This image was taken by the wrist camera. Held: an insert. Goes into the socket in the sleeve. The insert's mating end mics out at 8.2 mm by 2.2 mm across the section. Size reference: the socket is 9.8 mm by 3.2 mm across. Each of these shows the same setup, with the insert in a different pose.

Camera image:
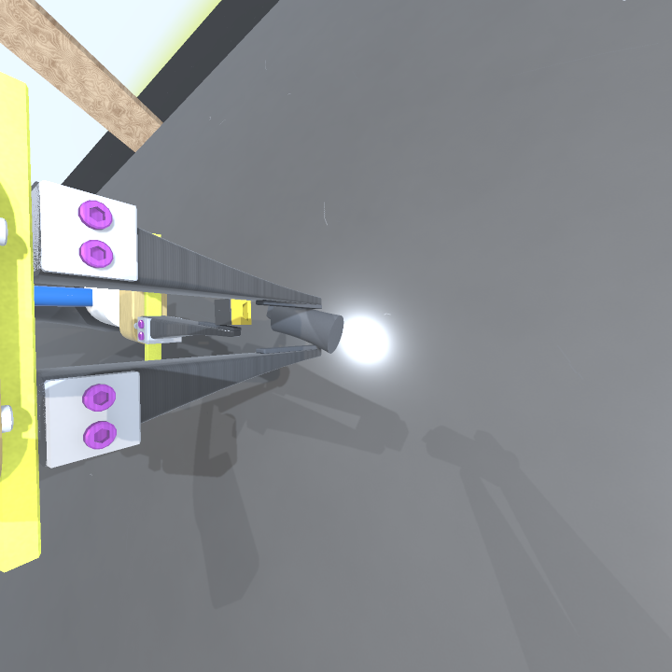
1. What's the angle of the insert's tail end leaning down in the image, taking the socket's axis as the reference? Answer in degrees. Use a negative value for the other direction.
17
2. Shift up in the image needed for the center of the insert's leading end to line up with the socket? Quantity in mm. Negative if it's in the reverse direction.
0.2
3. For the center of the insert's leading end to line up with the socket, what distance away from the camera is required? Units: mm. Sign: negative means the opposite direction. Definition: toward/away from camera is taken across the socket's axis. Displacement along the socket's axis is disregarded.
-3.9
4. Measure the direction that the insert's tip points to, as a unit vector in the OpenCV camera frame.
[-0.82, -0.31, 0.48]

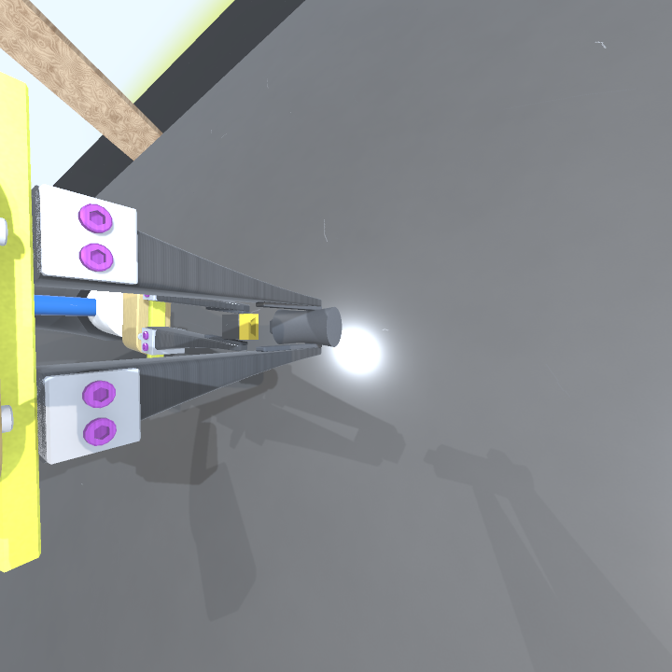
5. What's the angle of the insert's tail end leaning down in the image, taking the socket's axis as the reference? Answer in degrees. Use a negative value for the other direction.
0
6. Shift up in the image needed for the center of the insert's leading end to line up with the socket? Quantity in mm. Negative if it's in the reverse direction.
0.0
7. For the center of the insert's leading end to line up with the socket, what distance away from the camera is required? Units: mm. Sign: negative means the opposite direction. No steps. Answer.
0.0
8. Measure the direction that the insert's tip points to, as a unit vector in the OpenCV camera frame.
[-0.80, -0.02, 0.60]

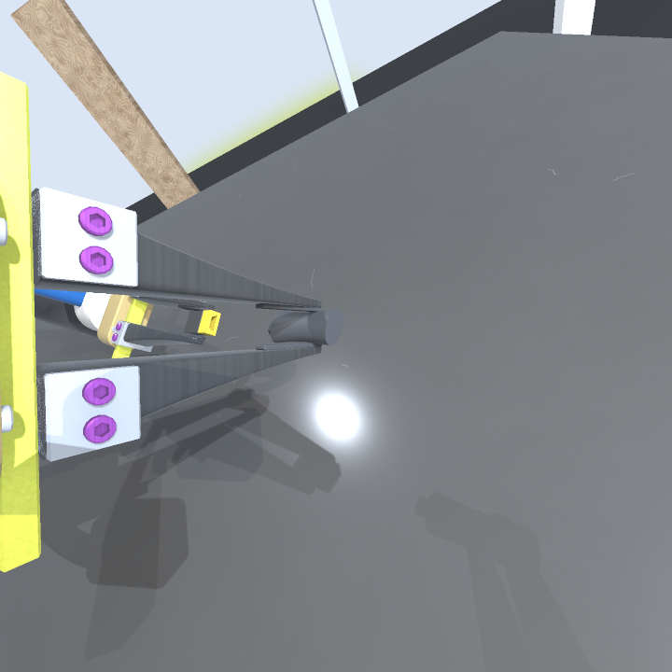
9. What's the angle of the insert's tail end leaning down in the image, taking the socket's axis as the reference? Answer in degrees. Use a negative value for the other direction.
0
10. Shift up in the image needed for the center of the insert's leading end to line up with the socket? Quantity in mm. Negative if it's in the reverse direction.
2.1
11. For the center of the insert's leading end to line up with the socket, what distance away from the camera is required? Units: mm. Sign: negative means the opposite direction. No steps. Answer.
-4.4
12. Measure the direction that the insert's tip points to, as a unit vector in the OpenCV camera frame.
[-0.80, -0.02, 0.60]

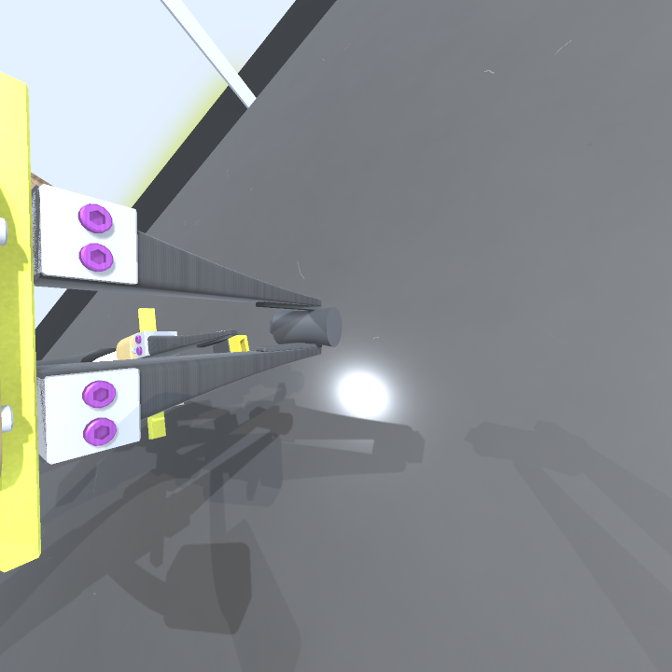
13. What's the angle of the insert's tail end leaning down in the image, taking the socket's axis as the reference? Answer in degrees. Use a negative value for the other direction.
16
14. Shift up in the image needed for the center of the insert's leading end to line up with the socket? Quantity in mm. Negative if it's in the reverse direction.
-4.2
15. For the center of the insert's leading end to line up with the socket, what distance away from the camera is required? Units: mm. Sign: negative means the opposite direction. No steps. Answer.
-2.4
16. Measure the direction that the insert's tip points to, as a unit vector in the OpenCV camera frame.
[-0.80, -0.02, 0.60]

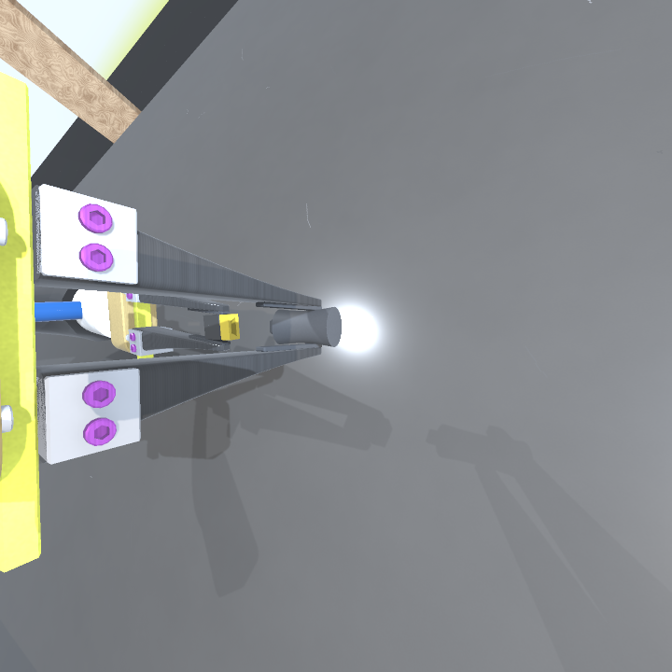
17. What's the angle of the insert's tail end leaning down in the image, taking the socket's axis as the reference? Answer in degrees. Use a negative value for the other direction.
0
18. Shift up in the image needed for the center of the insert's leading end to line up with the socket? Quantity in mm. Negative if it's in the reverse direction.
-0.1
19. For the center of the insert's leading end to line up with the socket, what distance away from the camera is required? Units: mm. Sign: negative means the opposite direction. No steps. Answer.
-4.9
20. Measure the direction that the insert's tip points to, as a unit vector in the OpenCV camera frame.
[-0.80, -0.02, 0.60]

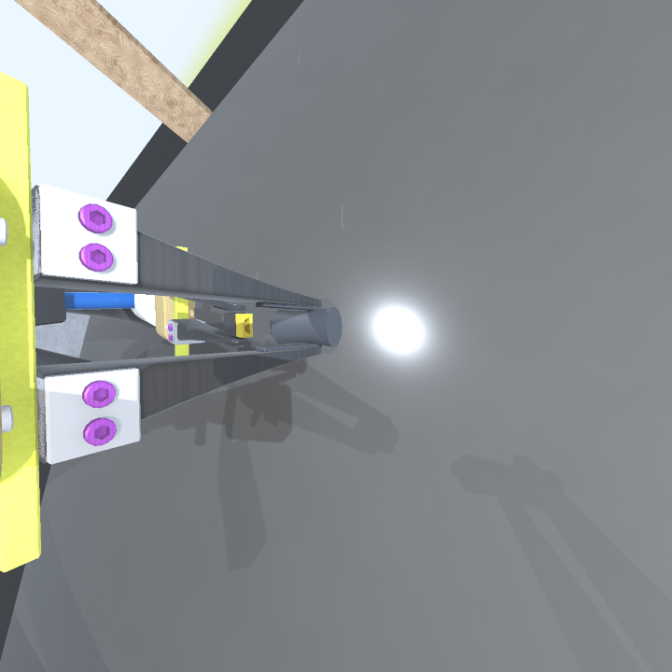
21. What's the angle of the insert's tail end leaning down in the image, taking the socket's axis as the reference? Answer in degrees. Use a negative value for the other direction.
-4
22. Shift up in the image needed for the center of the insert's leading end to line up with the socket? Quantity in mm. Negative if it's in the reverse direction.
-0.7
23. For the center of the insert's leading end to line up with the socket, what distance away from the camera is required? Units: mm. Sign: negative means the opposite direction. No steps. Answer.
3.3
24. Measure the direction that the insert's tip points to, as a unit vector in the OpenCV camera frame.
[-0.80, -0.02, 0.60]
